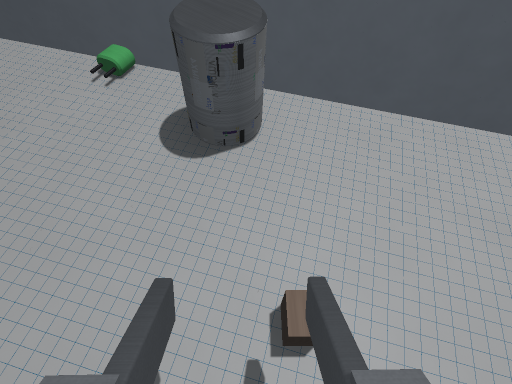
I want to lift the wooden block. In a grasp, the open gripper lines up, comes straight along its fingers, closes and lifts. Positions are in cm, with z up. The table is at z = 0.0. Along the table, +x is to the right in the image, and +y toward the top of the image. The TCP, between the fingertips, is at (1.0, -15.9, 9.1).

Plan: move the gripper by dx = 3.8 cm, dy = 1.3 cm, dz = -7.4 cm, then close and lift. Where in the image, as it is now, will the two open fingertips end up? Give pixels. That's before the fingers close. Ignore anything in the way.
(259, 311) and (343, 310)

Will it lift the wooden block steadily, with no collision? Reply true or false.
true

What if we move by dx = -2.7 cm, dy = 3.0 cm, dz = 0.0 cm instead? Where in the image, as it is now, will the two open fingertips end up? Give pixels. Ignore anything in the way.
(126, 232) and (242, 231)

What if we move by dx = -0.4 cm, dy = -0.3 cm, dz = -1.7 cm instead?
(172, 317) and (292, 315)

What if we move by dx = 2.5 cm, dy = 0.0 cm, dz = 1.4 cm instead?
(234, 288) and (376, 287)

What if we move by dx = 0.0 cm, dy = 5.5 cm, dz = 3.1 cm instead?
(180, 148) and (305, 148)

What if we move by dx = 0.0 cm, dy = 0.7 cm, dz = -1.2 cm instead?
(182, 289) and (300, 288)

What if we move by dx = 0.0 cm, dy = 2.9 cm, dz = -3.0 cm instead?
(193, 259) and (292, 259)

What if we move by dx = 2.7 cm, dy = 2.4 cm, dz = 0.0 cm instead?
(241, 246) and (358, 245)
